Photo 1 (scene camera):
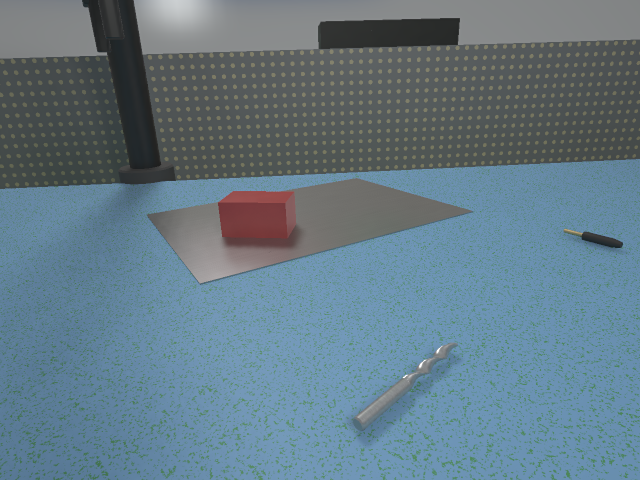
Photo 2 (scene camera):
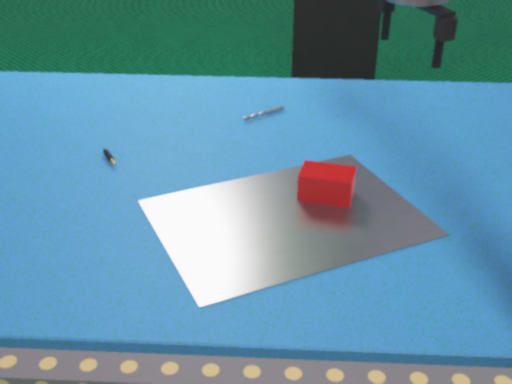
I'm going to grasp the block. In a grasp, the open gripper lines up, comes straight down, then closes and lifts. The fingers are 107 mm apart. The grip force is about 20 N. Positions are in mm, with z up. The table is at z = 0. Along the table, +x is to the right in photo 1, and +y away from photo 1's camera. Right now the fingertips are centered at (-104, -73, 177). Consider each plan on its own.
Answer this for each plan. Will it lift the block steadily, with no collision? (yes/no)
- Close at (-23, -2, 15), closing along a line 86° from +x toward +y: yes
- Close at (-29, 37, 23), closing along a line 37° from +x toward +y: no
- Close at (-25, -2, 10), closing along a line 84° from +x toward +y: yes
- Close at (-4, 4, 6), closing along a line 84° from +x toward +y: yes
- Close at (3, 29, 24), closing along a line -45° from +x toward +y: no
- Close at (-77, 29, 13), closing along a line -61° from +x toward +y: no
